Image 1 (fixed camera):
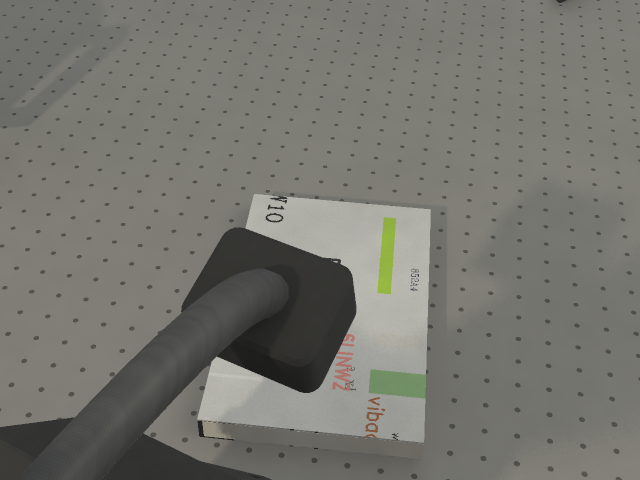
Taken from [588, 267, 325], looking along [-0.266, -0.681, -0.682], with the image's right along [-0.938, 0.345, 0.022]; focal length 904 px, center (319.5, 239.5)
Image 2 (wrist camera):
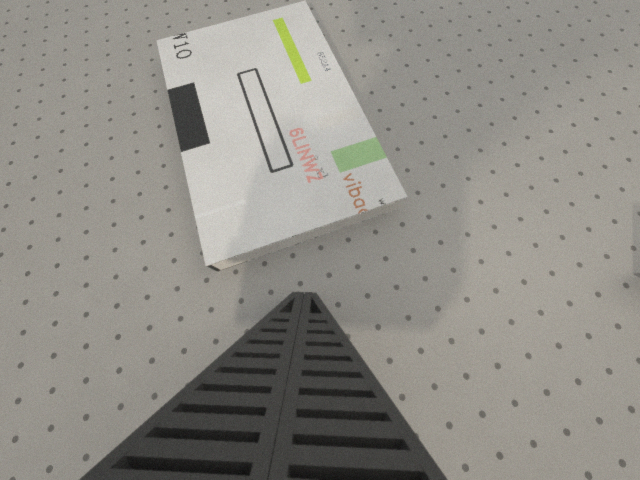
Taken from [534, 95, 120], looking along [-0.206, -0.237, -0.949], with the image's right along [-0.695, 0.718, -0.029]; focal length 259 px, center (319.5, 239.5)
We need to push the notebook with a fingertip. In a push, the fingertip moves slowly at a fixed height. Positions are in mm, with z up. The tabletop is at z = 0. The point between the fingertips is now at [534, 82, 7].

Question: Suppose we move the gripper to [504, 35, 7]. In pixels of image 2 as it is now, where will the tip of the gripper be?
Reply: [279, 189]

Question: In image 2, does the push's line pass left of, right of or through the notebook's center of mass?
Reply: Through it

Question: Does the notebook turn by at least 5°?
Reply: No
